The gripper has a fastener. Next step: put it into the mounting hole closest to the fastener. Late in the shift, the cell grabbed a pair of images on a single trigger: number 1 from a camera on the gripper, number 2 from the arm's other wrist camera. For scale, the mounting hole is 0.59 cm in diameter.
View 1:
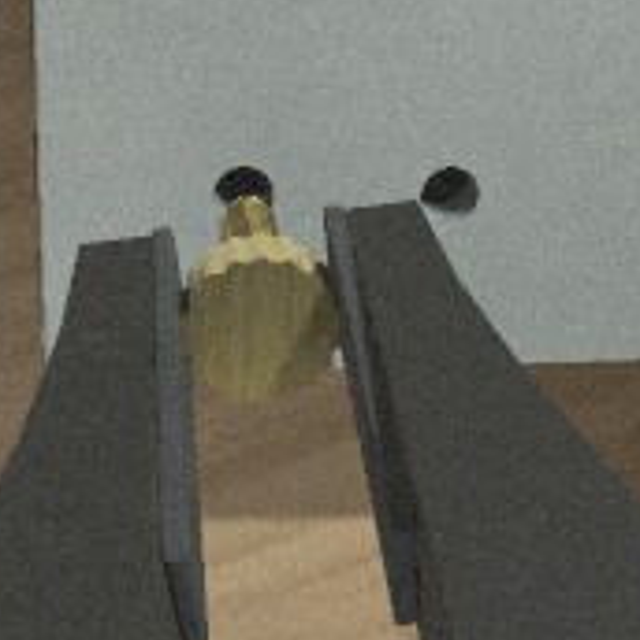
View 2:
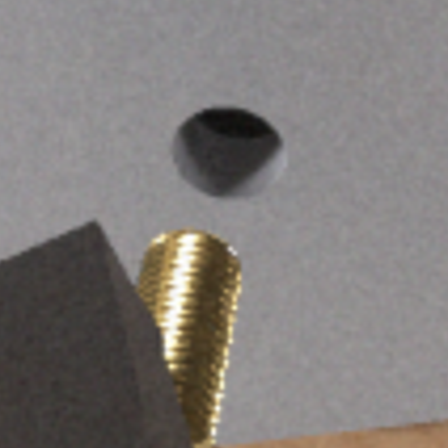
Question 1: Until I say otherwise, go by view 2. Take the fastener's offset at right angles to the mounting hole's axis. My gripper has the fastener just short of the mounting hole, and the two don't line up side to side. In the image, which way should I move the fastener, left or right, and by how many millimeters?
Right, 1 mm
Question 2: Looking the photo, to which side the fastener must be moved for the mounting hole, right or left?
Right
